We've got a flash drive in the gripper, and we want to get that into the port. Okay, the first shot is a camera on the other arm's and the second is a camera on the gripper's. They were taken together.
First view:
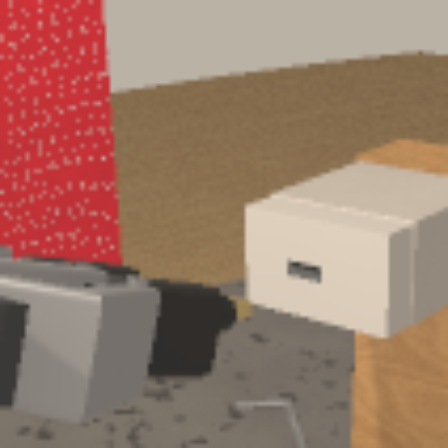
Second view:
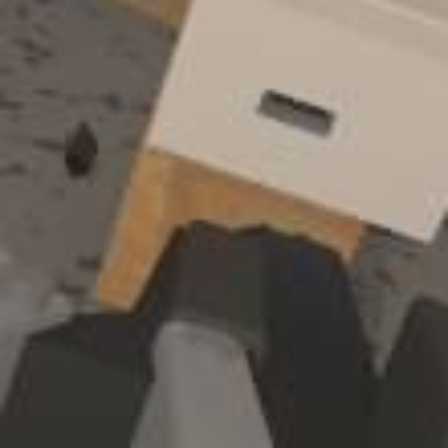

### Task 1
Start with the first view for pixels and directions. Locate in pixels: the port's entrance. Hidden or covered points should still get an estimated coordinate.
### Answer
[303, 271]
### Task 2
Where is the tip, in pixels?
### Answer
[233, 304]
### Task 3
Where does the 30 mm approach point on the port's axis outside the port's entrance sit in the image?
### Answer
[242, 300]
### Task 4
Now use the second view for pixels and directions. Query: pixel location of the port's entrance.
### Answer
[296, 113]
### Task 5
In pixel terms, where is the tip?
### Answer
[274, 228]
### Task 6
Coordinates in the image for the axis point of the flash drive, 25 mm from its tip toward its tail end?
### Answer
[290, 312]
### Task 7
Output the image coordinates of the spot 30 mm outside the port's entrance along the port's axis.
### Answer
[278, 211]
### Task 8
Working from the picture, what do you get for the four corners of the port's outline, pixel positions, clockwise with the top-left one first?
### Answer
[265, 88], [337, 114], [327, 138], [255, 113]
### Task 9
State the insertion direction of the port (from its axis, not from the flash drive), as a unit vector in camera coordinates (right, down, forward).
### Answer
[0.17, -0.57, 0.80]
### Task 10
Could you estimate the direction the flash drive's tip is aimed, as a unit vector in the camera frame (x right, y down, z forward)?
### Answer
[0.00, -0.45, 0.89]
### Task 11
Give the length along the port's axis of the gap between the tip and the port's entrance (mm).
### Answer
34.2 mm
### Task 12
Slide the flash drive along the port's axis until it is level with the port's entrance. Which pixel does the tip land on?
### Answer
[296, 114]
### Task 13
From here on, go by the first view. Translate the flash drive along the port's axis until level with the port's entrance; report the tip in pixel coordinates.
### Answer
[303, 271]
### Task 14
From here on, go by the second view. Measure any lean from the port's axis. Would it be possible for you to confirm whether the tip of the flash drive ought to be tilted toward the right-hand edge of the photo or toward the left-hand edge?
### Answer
It ought to be tilted toward the right-hand edge.
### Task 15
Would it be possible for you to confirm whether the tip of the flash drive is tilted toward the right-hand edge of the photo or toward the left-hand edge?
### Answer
It is tilted toward the left-hand edge.
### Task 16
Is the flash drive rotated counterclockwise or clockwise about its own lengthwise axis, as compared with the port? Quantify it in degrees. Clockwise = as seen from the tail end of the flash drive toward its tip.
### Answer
0°
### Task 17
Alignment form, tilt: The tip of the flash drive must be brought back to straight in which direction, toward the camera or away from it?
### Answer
The tip must be brought back 10° toward the camera.
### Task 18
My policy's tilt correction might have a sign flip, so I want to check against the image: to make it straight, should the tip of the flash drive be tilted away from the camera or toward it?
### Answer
The tip should be tilted toward the camera.
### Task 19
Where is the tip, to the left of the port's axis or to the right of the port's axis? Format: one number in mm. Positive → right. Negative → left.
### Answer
0.0
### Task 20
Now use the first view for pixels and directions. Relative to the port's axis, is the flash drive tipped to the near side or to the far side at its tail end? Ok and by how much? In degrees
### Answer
near side, 12°
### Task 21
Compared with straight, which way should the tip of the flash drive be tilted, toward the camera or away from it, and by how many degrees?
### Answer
Toward the camera, 12°
